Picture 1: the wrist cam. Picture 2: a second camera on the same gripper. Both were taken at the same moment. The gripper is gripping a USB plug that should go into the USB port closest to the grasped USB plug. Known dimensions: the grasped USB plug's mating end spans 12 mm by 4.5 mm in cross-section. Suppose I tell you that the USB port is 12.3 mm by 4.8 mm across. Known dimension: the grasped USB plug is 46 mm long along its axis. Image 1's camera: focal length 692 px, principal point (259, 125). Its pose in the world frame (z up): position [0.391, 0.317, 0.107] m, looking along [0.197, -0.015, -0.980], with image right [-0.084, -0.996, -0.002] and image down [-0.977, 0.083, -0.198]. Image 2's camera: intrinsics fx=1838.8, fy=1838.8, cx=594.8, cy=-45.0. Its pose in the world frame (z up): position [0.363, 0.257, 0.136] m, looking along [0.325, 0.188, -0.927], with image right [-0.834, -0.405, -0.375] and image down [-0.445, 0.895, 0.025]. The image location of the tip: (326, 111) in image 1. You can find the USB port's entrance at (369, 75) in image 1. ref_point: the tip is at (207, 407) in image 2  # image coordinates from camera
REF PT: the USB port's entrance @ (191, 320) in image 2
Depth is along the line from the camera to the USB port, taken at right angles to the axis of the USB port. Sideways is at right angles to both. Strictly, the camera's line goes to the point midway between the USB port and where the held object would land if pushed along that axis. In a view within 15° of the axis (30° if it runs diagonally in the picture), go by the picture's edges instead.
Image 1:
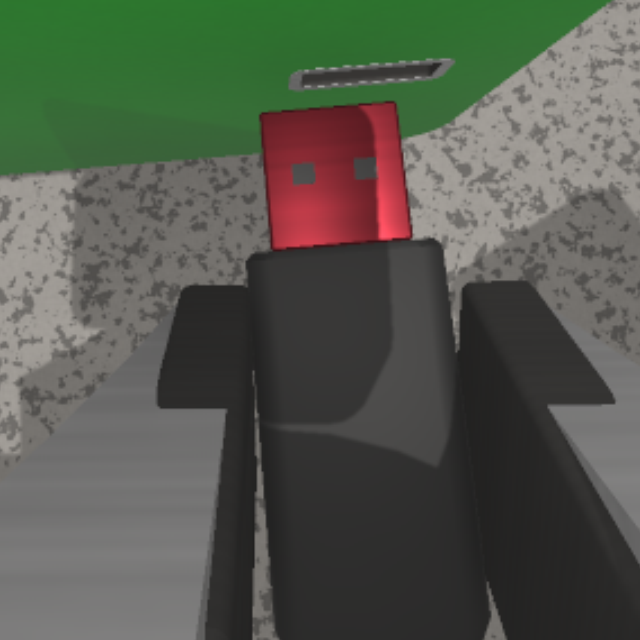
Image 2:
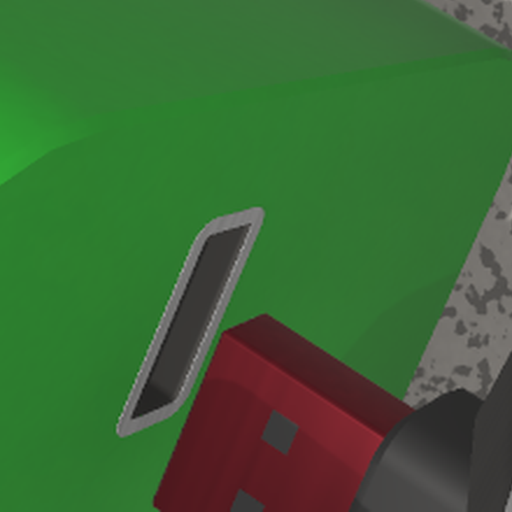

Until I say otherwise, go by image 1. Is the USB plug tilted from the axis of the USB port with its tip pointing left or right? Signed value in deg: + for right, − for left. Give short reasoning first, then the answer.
Tip at (326, 111)
30 mm back along its center line: (363, 468)
If it were straight, that would be at (364, 469)
The difference has a component of 1.0 px left
At about 12.36 px/mm, that's 1.0 / 12.36 = 0.1 mm
Its back end leans asin(0.1 / 30) = 0° that way
Final answer: 0
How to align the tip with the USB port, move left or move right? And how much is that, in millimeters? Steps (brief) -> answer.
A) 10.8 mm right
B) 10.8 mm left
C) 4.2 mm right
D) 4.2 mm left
Tip at (326, 111), USB port at (369, 75)
Gap along the axis ≈ 2.9 mm
Pushed straight in, it lands at (322, 79)
Its miss has a component of 46.5 px left
Scale that way ≈ 11.17 px/mm
Offset = 46.5 / 11.17 = 4.2 mm
Final answer: C
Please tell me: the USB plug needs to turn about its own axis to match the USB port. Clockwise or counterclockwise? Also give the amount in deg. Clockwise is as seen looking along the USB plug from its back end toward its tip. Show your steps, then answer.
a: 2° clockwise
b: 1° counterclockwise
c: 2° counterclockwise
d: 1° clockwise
Across its tip, its midline runs from (259, 117) to (392, 105)
Matched to the USB port, that would run from (259, 116) to (392, 105)
So it's rolled about 2° counterclockwise
Final answer: a
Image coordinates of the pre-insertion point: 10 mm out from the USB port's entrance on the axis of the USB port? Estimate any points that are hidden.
(382, 185)
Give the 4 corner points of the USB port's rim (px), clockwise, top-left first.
(302, 73), (443, 62), (430, 76), (299, 87)
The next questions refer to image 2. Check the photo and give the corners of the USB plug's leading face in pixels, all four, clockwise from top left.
(221, 328), (265, 309), (193, 481), (148, 506)
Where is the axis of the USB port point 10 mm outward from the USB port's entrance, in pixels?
(327, 411)
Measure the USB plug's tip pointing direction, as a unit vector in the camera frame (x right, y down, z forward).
[-0.84, -0.45, 0.31]
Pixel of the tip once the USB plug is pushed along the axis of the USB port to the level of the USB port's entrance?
(168, 380)
